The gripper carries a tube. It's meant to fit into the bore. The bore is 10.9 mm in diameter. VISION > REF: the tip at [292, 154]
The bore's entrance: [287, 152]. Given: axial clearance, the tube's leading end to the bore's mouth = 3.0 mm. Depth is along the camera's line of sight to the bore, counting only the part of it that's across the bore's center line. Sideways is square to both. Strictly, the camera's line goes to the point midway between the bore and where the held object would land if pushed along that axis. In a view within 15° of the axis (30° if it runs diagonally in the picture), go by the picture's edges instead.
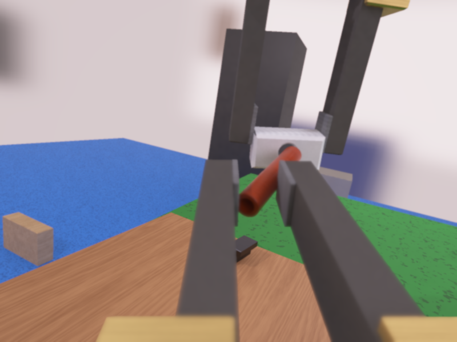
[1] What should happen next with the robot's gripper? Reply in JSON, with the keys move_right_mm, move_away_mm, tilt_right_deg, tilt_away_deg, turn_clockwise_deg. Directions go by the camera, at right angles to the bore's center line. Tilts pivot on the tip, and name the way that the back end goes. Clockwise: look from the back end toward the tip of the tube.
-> {"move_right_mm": -1.9, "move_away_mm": -1.5, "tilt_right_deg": 23, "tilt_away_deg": 16, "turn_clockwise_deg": 0}
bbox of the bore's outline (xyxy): [278, 144, 296, 161]
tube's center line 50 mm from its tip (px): [261, 189]
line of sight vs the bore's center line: 24°
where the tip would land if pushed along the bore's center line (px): [291, 153]
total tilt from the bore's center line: 28°
